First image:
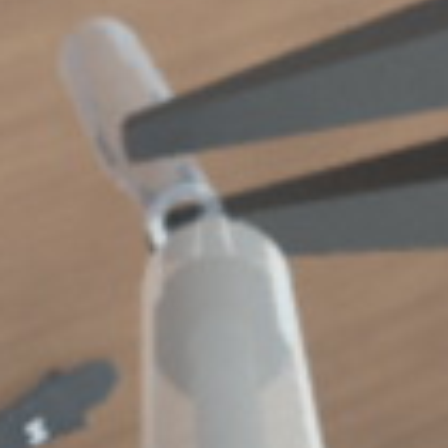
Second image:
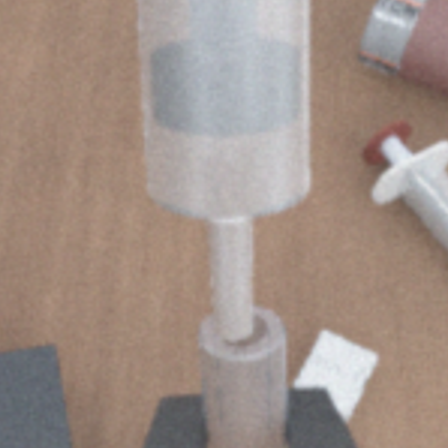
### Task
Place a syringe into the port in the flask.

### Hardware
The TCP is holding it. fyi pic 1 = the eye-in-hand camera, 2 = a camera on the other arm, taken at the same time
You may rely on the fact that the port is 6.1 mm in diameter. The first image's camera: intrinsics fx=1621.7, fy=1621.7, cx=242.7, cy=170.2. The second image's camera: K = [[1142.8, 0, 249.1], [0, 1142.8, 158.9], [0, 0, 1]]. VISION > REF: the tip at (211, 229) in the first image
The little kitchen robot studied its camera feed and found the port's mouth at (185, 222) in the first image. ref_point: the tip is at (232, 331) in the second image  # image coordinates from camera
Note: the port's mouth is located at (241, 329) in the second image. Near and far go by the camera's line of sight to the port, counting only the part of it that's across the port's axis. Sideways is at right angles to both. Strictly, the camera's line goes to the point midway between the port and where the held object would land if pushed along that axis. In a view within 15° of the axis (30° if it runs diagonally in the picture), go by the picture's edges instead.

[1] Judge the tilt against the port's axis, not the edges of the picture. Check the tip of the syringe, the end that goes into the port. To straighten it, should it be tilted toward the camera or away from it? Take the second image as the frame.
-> Away from it
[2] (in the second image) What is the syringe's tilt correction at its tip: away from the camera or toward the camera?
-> The tip needs 9.6° away from the camera.
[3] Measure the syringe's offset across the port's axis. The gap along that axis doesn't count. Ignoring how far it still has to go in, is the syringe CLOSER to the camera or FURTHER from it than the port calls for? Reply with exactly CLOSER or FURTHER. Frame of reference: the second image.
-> CLOSER
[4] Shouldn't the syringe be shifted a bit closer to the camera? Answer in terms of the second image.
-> No
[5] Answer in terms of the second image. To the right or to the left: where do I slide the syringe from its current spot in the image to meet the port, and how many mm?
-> To the right, 1.0 mm
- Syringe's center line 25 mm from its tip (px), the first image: (218, 314)
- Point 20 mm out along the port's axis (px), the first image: (217, 283)
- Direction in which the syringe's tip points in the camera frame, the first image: [-0.05, -0.35, 0.94]
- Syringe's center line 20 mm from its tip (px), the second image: (227, 162)
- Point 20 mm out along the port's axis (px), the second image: (235, 179)
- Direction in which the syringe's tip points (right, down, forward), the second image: [0.02, 0.93, 0.36]
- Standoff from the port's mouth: 2.0 mm
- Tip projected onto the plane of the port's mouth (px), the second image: (233, 345)
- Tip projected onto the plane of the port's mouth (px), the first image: (208, 223)
